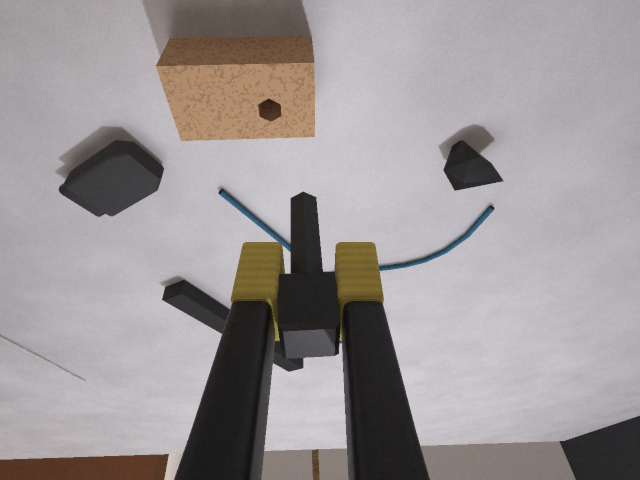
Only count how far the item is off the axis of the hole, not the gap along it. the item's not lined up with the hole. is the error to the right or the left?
to the right
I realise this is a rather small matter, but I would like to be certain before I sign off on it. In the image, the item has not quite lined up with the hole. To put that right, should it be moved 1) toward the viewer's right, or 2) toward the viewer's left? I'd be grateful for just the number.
2
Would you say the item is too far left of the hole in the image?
No
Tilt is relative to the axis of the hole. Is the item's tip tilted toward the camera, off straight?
No.
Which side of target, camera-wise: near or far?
Far.
